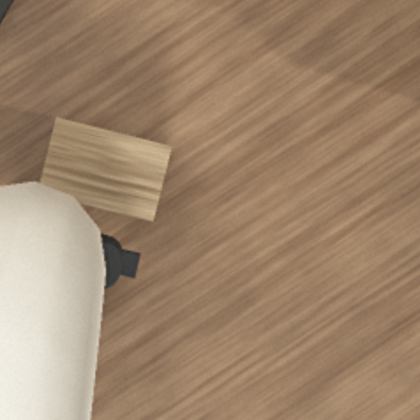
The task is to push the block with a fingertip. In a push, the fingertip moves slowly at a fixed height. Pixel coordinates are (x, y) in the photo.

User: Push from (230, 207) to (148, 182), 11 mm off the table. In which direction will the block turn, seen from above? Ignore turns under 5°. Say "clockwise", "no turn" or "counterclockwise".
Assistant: no turn

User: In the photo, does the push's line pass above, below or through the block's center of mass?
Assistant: Through it

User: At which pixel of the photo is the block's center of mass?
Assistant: (105, 168)

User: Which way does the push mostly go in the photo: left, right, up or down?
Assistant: left
